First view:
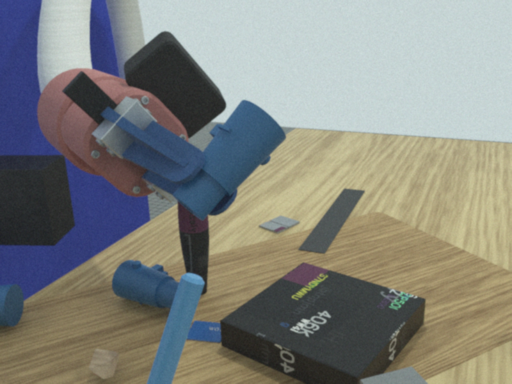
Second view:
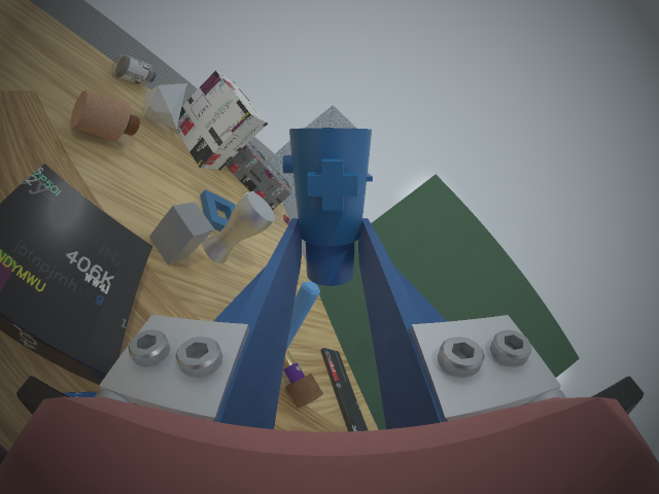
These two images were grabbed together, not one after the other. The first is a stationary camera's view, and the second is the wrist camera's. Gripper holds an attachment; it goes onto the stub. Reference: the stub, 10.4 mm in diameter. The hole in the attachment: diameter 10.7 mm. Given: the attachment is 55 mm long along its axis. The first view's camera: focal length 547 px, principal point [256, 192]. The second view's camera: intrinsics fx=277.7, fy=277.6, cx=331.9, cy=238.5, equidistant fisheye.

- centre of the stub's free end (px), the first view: [194, 276]
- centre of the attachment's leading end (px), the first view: [187, 208]
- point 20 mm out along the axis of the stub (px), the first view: [208, 232]
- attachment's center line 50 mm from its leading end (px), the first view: [256, 128]
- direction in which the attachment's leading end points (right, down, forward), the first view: [-0.64, 0.76, -0.16]
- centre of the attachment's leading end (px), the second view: [330, 274]
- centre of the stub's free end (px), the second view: [312, 285]
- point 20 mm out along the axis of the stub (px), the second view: [329, 254]
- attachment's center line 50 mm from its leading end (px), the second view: [330, 143]
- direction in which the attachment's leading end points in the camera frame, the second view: [0.00, 0.93, 0.37]
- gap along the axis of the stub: 23.8 mm
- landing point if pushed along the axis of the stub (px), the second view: [306, 315]
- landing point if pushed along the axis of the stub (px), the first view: [172, 256]
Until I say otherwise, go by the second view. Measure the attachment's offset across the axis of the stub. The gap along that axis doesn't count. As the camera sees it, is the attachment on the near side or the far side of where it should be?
the near side
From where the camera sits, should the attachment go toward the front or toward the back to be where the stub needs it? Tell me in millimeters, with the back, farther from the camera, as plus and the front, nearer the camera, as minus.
+24.9 mm
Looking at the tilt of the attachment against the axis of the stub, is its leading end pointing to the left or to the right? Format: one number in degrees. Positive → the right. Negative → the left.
26
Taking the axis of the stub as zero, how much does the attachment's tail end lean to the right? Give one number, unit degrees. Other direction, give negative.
-26
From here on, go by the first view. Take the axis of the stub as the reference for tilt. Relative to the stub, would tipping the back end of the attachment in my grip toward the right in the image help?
No
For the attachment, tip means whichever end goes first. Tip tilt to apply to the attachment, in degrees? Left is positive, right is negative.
-23°
